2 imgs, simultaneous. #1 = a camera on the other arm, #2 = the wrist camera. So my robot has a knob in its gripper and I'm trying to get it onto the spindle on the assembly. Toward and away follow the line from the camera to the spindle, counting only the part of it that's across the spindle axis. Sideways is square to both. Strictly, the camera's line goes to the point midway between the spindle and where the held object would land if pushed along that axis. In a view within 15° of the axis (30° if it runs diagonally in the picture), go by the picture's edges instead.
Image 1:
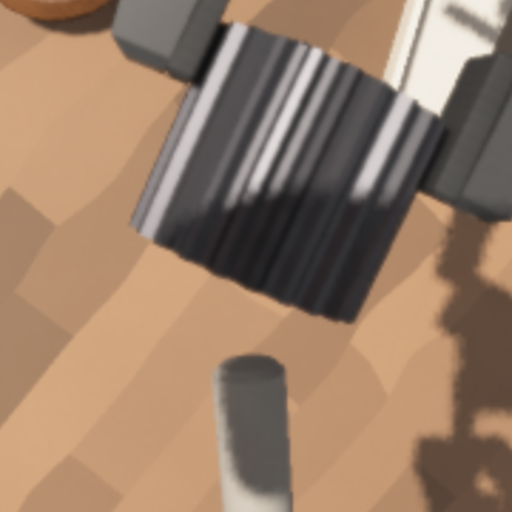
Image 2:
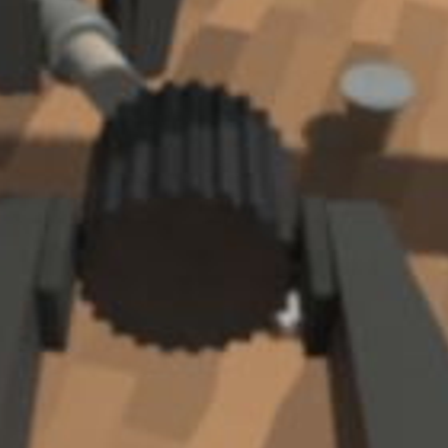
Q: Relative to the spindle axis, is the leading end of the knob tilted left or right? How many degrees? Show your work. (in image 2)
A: Leading end at (189, 162)
20 mm back along its center line: (186, 277)
If it were straight, that would be at (278, 260)
The difference has a component of 78.6 px left
At about 9.76 px/mm, that's 78.6 / 9.76 = 8.1 mm
Its rear end leans asin(8.1 / 20) = 24° that way, so its leading end points right
Answer: Right, 24°
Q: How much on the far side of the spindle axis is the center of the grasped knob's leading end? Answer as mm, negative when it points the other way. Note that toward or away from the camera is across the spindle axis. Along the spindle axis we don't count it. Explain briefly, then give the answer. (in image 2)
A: Image 2: leading end at (189, 162), spindle at (153, 134)
Image 1: leading end at (243, 269), spindle at (247, 362)
Let g be the gap along the axis, d the offset away from image 2's camera, and s the offset to the right in image 2
s ≈ 0.9 mm
In image 2 it looks 5.3 mm out along the axis: 0.65 g + 0.76 d = 5.3
In image 1 it looks 8.8 mm out along the axis: 0.95 g + 0.24 d - 0.18 s = 8.8
Solving: g = 9.8 mm, d = -1.4 mm
Answer: -1.4
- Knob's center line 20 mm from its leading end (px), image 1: (333, 76)
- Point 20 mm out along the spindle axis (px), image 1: (234, 159)
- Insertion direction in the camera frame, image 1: [0.06, 0.92, 0.38]
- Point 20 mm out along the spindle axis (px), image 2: (231, 221)
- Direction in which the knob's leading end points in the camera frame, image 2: [0.01, -0.52, 0.85]
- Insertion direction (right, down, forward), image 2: [-0.46, -0.45, 0.76]
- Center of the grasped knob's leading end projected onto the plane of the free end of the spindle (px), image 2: (153, 123)
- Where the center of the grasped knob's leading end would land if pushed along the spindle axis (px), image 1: (250, 367)
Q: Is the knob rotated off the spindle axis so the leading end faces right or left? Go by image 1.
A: Left
